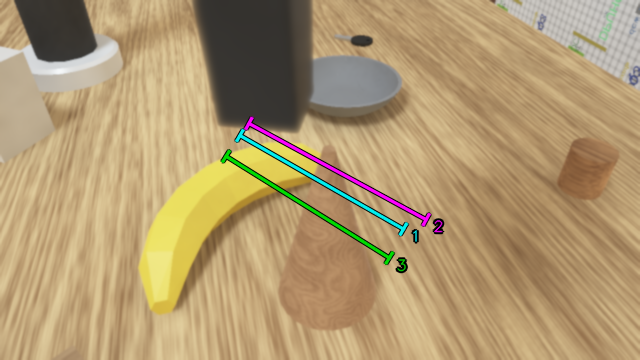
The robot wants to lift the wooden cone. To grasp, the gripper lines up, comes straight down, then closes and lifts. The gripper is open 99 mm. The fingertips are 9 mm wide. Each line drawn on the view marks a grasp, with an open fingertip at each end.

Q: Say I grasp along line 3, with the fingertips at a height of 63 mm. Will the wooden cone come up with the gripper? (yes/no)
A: no
